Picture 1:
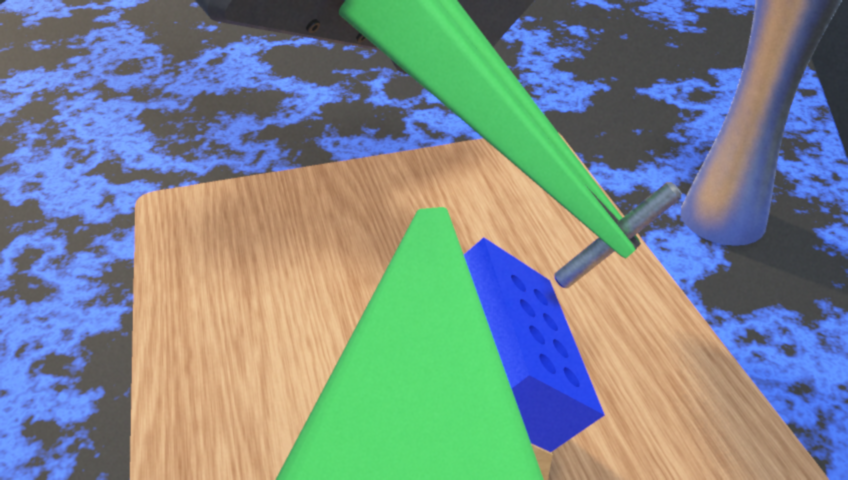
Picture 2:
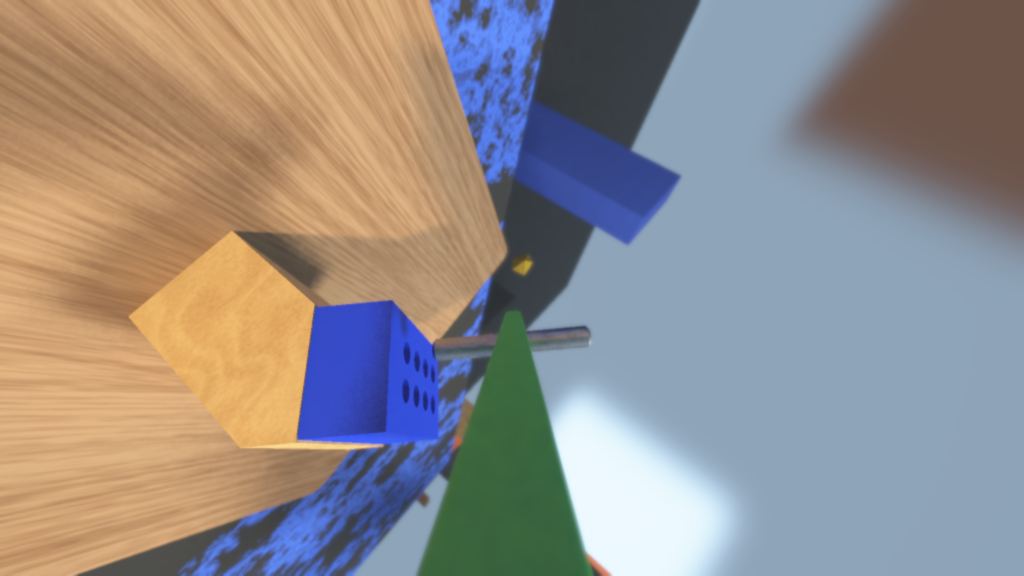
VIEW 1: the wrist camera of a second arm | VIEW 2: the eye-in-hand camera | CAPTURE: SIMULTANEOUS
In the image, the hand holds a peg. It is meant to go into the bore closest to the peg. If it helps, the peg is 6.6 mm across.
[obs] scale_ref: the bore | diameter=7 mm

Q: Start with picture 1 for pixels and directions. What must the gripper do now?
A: It's lined up and straight, so push it straight in.
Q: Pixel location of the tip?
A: x=559, y=282
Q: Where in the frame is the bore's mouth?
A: x=540, y=297
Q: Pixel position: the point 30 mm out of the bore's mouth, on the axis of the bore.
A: x=611, y=240
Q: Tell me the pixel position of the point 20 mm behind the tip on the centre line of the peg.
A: x=606, y=244
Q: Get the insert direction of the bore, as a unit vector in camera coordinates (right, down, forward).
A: [-0.67, 0.62, 0.40]
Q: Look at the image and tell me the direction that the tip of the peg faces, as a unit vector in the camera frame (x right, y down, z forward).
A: [-0.67, 0.62, 0.40]
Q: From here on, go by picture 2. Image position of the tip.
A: x=433, y=350
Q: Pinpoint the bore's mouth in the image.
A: x=407, y=353
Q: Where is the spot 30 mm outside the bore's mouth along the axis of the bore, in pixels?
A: x=505, y=343
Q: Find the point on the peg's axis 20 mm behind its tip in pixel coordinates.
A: x=499, y=344
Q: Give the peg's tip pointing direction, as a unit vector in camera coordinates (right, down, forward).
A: [-1.00, 0.10, 0.02]
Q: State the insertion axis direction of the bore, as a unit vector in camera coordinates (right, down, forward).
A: [-1.00, 0.10, 0.02]
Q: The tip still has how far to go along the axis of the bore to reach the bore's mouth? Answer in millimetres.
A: 8.2 mm
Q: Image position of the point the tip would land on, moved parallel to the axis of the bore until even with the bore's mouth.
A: x=407, y=353
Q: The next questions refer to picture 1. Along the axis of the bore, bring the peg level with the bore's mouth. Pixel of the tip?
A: x=540, y=297
